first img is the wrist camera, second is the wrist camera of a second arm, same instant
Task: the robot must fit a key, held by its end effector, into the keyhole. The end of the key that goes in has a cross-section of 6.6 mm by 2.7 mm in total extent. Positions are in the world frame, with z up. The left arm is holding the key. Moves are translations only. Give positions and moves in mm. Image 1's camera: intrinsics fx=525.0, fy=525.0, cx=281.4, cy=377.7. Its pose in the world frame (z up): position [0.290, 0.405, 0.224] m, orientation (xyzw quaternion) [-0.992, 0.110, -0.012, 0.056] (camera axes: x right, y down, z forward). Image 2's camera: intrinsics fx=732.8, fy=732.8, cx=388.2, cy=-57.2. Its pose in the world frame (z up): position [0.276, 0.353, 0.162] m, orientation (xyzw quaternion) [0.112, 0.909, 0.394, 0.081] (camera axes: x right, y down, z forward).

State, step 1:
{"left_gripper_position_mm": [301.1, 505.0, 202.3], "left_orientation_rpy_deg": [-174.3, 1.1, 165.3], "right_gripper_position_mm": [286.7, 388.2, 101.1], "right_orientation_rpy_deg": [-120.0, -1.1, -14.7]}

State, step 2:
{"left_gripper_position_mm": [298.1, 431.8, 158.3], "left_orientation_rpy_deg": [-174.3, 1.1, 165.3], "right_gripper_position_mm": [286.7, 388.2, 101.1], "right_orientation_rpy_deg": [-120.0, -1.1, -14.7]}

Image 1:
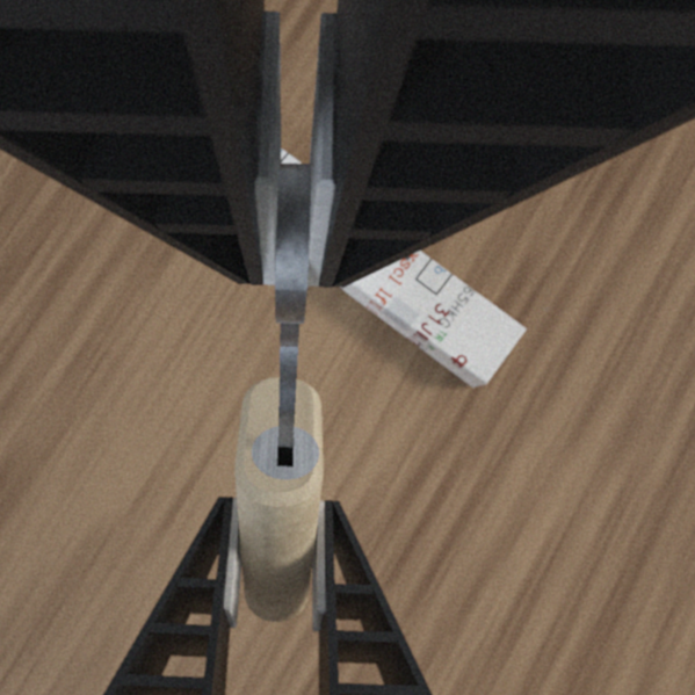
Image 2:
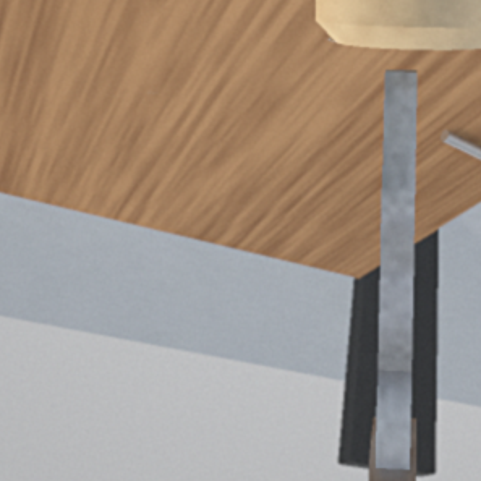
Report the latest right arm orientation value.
[-120.0, -1.1, -14.7]

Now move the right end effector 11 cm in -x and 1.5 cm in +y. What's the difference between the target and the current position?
[-110.0, 15.0, 0.0]

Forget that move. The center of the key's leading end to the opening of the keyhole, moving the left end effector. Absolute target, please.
[297.7, 430.2, 156.3]
